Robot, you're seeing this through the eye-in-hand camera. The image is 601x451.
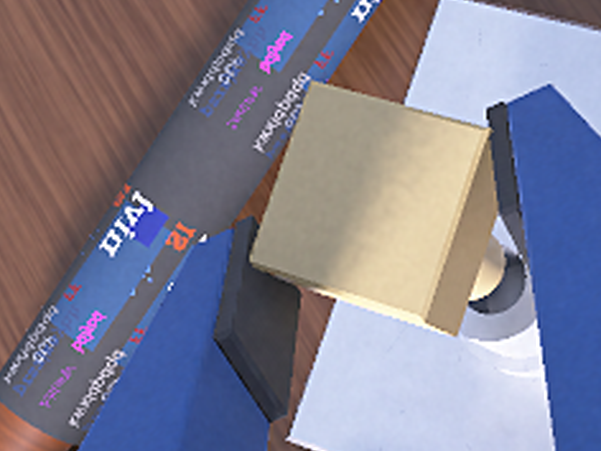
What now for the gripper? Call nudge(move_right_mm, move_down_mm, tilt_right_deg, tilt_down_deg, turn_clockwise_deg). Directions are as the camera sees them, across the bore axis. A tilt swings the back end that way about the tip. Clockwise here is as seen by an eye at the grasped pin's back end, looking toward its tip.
nudge(0.0, 0.0, 0, -1, 0)
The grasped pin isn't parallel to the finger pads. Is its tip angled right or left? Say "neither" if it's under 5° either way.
neither
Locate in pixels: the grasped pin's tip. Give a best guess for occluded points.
x=469, y=263
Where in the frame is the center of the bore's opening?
x=491, y=278
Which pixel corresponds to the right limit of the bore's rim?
x=526, y=276
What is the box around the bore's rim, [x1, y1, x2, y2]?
[456, 243, 526, 314]
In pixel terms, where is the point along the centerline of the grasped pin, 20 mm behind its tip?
x=420, y=232
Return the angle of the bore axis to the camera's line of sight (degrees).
18
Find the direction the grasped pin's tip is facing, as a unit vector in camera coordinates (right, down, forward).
[0.32, 0.18, 0.93]
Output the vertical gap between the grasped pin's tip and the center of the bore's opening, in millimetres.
11
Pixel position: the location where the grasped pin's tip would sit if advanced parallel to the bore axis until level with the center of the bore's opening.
x=491, y=278
